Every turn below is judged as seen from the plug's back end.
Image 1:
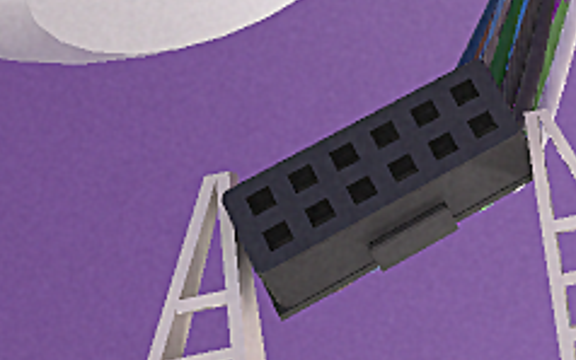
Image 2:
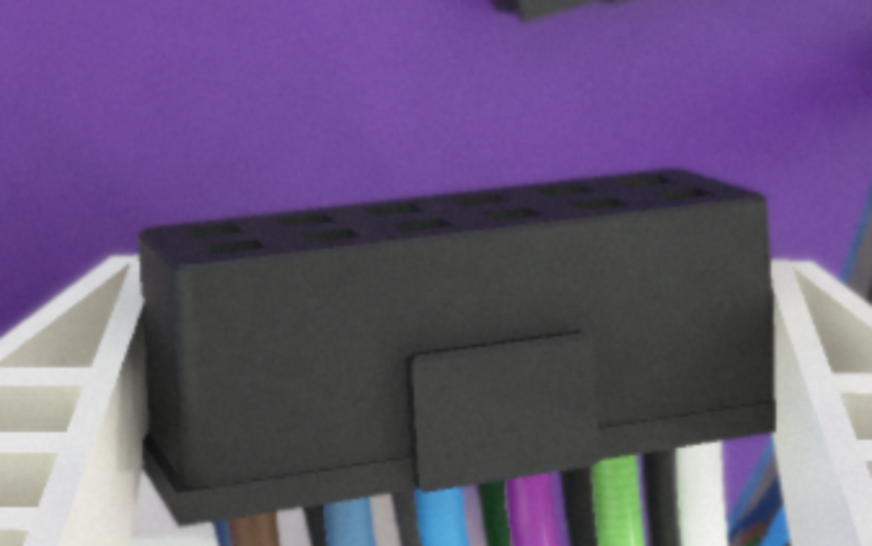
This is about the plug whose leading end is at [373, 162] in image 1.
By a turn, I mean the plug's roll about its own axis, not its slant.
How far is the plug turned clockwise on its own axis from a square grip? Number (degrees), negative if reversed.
19
